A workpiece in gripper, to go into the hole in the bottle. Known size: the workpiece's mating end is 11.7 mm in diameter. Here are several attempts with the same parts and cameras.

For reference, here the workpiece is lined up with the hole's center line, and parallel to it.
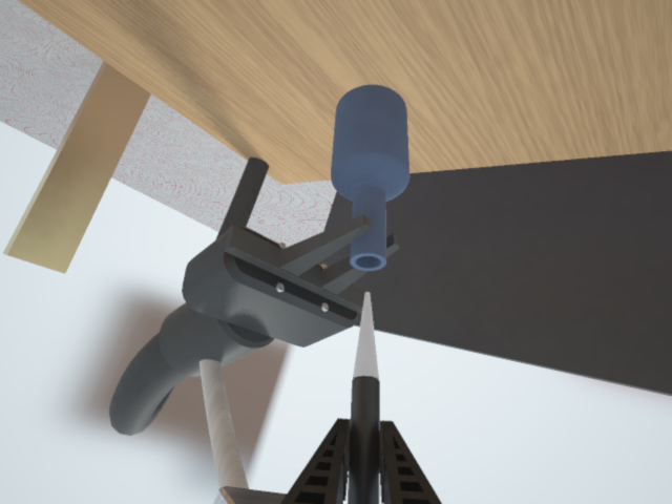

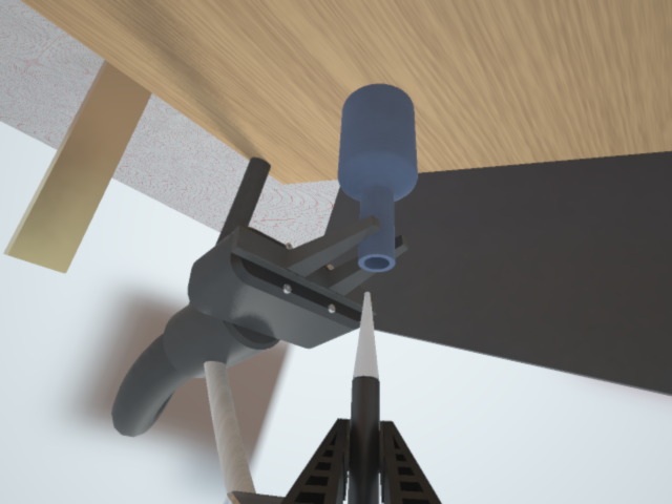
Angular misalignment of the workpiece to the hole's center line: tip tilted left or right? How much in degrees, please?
0 degrees

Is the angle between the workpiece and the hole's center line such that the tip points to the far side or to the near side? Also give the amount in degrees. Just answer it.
0 degrees

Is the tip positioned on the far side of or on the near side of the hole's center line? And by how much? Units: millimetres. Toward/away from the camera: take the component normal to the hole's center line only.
1.7 mm to the far side

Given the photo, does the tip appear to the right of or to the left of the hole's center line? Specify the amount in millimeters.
4.3 mm left

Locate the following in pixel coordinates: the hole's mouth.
[376, 263]
